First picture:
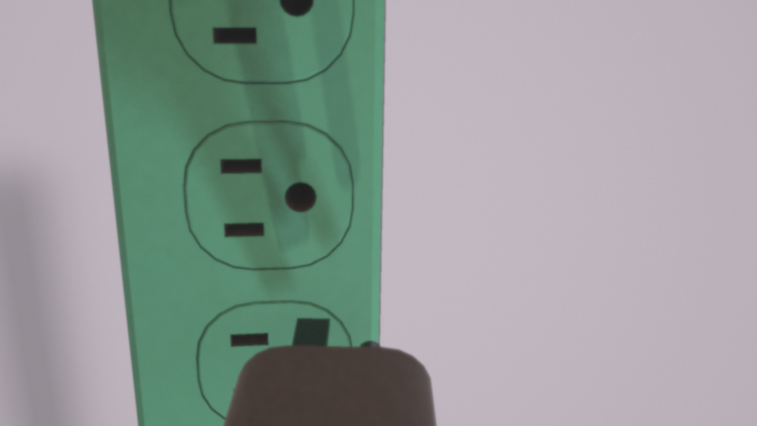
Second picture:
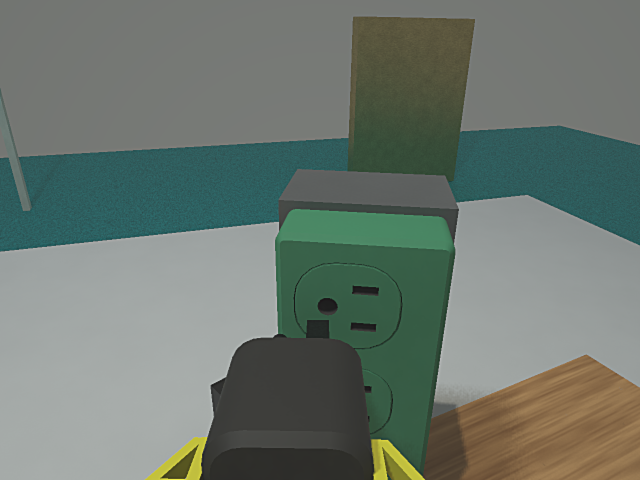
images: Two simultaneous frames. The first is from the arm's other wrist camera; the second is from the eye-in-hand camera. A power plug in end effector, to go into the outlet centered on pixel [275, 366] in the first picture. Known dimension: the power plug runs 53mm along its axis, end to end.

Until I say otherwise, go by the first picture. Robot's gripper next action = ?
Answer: Tilt the power plug's back end 7° to the right and 3° toward the viewer, pivoting on its tip. Move the power plug 13.1 mm to the left and 7.2 mm away from the viewer. Then slide it straight in.
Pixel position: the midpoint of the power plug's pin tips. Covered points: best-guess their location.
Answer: [340, 349]
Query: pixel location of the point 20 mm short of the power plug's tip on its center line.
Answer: [334, 413]
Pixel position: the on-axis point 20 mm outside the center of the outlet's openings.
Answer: [273, 423]
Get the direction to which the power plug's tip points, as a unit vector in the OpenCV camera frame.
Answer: [0.00, -0.37, 0.93]
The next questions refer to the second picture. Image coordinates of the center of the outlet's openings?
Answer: [347, 308]
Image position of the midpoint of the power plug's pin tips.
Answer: [300, 340]
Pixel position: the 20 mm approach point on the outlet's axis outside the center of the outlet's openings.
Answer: [341, 348]
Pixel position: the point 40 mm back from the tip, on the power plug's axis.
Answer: [291, 442]
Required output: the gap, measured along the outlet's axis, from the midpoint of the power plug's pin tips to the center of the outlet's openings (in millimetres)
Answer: 7.5 mm
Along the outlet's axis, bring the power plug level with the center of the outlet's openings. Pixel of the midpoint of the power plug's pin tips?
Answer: [304, 325]
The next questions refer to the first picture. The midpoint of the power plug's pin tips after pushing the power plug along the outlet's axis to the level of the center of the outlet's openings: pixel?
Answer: [338, 331]
